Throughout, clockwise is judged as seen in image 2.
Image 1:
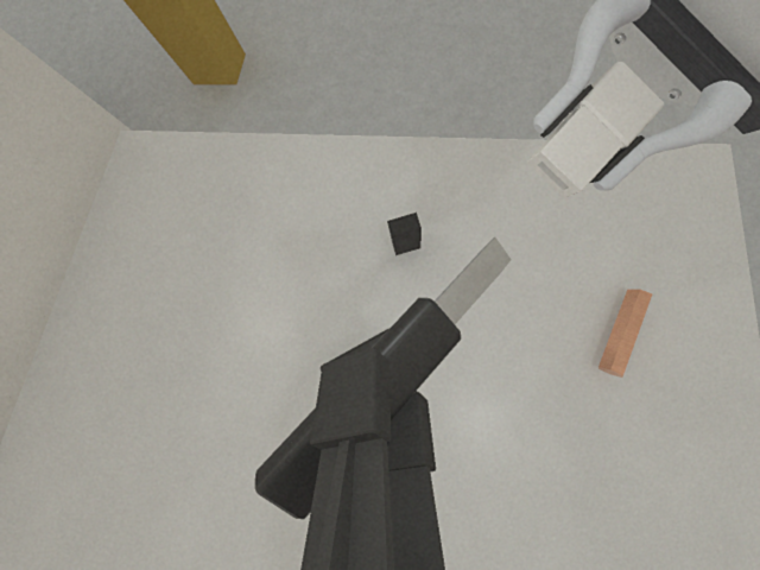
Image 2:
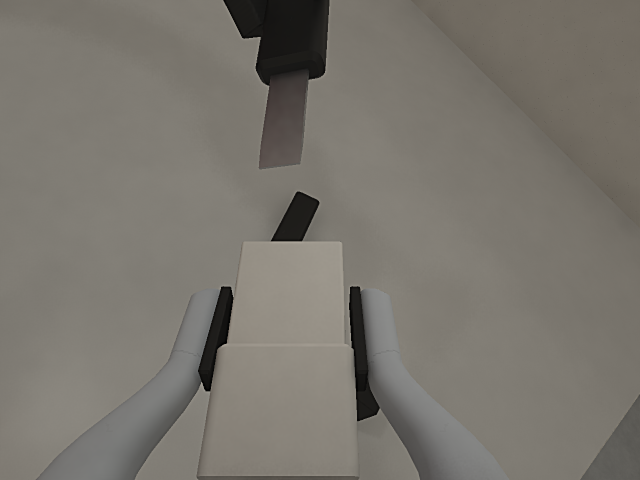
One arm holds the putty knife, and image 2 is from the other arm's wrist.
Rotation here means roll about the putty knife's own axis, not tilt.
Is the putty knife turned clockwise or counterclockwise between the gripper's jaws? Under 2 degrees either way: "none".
Clockwise

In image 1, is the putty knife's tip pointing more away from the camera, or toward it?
Away
